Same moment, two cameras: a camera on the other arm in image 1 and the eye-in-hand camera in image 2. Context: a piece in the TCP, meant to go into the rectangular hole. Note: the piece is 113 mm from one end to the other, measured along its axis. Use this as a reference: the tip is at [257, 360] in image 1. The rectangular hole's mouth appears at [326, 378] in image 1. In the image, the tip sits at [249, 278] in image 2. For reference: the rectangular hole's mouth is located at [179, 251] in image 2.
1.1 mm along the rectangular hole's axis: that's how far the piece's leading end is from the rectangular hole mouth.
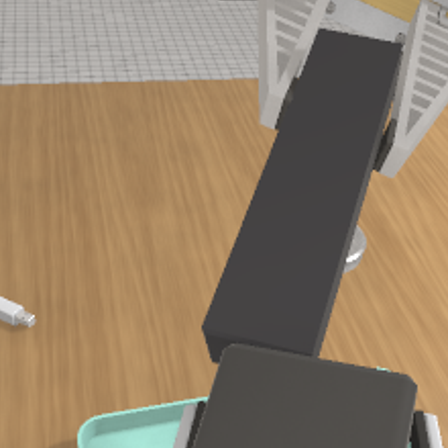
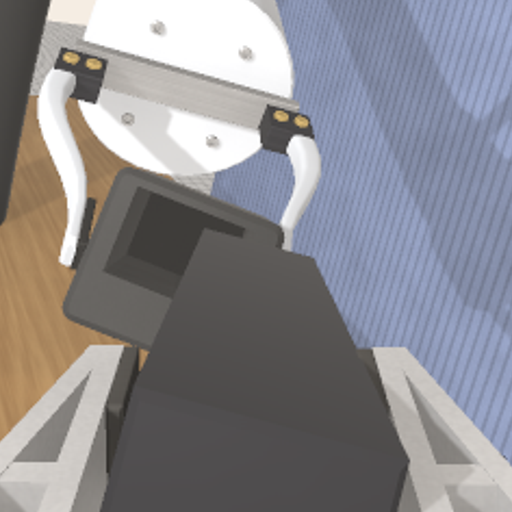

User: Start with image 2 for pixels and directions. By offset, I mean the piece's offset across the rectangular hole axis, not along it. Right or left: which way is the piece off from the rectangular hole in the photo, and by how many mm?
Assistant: Right, 17 mm
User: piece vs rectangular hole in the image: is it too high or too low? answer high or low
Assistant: low
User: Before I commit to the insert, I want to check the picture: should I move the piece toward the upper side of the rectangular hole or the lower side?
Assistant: Move it toward the upper side in the picture.
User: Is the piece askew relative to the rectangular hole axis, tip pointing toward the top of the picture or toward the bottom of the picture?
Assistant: Up
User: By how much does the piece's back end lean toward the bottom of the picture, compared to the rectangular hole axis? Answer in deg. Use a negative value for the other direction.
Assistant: 5
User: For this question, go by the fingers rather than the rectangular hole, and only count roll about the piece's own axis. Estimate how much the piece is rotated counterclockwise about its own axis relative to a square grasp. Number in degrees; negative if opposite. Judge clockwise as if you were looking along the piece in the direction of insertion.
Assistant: -14
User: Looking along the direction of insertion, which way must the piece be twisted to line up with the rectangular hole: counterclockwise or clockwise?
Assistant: clockwise
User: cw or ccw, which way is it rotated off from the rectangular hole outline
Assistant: ccw
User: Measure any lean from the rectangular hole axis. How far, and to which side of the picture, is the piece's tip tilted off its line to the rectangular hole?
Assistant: 3° to the right
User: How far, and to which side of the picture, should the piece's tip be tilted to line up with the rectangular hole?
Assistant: 3° to the left
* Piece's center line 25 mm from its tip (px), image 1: [284, 278]
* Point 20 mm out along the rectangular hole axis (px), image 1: [344, 305]
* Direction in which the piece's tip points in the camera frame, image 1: [-0.26, 0.86, -0.43]
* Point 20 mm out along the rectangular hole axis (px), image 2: [175, 259]
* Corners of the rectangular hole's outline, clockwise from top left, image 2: [137, 185], [255, 232], [222, 318], [102, 271]
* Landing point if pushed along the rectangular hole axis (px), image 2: [249, 278]
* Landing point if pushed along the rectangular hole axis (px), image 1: [256, 364]
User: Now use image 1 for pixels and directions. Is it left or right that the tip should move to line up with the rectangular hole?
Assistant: Right
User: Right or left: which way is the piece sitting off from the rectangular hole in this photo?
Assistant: left
